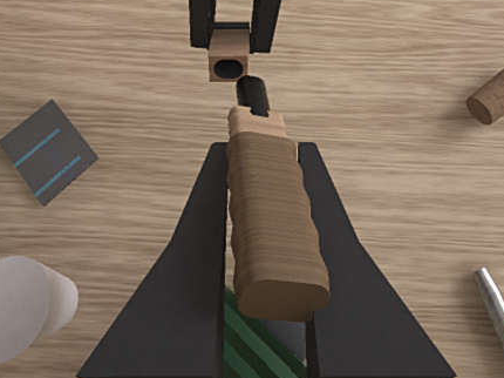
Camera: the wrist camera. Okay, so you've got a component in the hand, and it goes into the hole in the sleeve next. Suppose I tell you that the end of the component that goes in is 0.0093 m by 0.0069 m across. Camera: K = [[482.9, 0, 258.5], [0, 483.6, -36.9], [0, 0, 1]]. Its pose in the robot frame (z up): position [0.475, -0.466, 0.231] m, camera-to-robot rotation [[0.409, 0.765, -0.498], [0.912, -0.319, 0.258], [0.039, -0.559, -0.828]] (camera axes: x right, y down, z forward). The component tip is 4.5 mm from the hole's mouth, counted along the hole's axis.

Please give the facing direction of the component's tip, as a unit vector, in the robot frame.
[-0.78, 0.25, -0.57]

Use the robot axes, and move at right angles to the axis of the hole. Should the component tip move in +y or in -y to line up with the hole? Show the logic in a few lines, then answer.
Move right ≈ -7.2 mm, along [0.45, 0.89, -0.02]
Move away from the camera ≈ -2.3 mm, along [0.51, -0.27, -0.81]
y: -7.2 × 0.89 + -2.3 × -0.27 = -5.8 mm
Answer: -y

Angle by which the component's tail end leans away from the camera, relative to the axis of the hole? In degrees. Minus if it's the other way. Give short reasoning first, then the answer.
Tip at (250, 84)
50 mm back along its center line: (272, 222)
If it were straight, that would be at (246, 221)
The difference has a component of 1.4 px away from the camera
At about 3.53 px/mm, that's 1.4 / 3.53 = 0.4 mm
Its tail end leans asin(0.4 / 50) = 0° that way
Answer: 0

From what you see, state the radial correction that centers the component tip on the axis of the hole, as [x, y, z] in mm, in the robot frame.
[-4.4, -5.8, 2.0]

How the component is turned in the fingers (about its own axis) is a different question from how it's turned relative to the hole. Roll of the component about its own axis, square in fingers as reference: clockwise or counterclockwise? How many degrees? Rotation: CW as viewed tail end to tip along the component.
Clockwise, 17°

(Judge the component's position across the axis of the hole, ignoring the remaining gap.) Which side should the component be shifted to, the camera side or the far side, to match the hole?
The camera side, 2.3 mm.

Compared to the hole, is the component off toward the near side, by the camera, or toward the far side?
Toward the far side, 2.3 mm.

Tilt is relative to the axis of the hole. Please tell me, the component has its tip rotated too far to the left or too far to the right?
Too far to the left.

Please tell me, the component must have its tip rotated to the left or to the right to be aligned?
To the right.

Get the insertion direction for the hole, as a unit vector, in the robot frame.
[-0.73, 0.35, -0.58]

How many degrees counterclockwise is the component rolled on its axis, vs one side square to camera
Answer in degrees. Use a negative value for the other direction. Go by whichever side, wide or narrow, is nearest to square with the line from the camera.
-24

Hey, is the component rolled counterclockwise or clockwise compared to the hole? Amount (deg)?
Clockwise, 17°

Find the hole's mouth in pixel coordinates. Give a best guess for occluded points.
(228, 69)

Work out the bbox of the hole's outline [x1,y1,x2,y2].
[213, 59, 243, 78]

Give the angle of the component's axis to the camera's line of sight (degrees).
36°

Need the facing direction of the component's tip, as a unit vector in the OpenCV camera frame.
[-0.11, -0.36, 0.93]

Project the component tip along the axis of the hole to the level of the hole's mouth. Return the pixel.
(250, 76)

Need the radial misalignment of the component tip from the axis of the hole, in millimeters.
7.5 mm
